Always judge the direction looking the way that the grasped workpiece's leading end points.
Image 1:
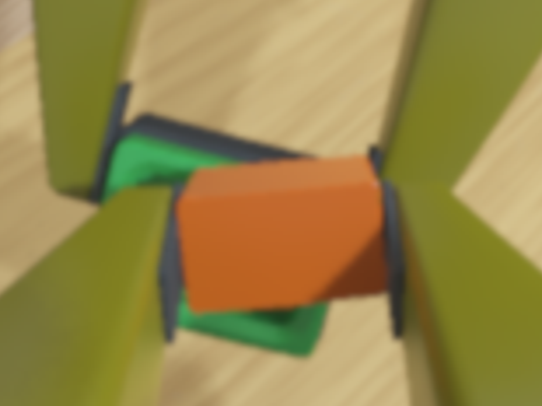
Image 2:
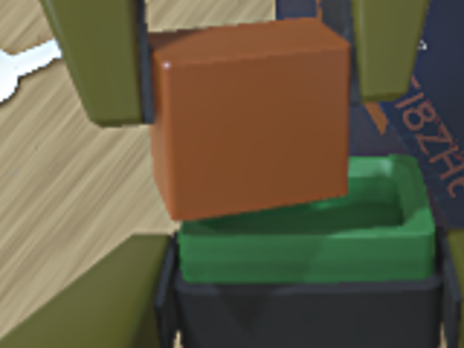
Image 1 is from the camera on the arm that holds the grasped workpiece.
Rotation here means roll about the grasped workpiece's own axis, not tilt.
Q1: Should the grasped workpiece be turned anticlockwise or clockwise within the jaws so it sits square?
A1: clockwise
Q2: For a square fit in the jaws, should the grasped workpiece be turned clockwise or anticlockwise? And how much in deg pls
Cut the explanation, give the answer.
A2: clockwise, 4°
